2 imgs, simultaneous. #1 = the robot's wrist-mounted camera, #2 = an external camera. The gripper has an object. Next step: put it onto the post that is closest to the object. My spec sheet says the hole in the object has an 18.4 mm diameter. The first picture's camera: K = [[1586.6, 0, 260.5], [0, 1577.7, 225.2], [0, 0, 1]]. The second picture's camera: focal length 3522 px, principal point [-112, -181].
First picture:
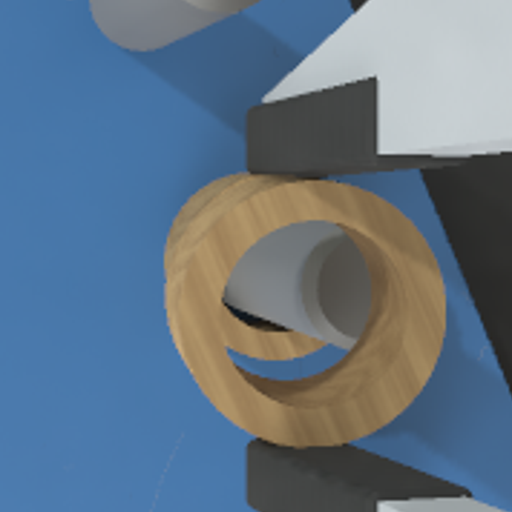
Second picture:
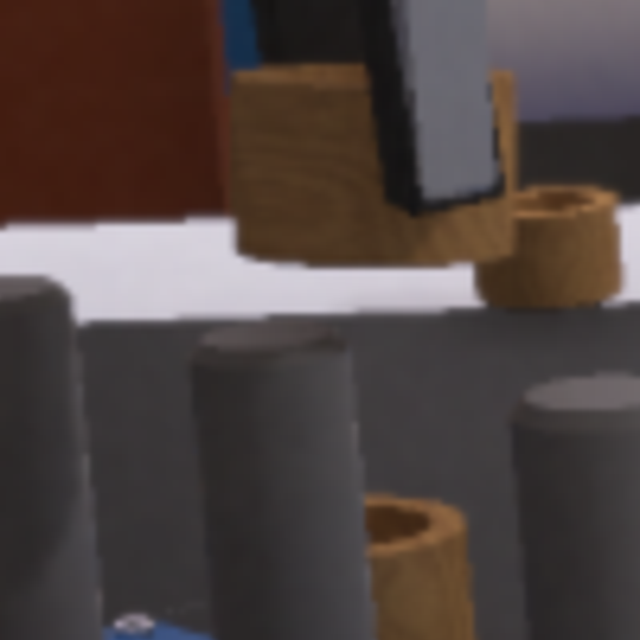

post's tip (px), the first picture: [368, 287]
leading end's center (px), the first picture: [287, 295]
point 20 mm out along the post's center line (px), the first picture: [428, 301]
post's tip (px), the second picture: [267, 334]
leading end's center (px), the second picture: [373, 251]
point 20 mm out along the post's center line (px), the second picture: [248, 120]
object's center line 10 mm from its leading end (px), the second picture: [372, 144]
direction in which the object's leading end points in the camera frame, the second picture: [0.01, 1.00, 0.00]
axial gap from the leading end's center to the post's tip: 6 mm
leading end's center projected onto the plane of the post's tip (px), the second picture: [379, 318]
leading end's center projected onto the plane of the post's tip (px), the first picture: [273, 291]

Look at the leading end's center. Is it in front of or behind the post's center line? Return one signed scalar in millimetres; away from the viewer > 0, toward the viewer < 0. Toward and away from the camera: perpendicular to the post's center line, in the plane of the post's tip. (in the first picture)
-11

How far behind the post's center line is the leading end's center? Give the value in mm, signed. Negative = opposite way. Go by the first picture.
-11

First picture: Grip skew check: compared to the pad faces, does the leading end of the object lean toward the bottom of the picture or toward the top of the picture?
up

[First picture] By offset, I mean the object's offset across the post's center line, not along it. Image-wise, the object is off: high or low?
Low

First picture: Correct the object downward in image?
No

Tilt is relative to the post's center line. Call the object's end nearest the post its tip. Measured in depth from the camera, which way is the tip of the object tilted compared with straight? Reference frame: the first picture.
Away from the camera

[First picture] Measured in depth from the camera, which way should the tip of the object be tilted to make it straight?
Toward the camera
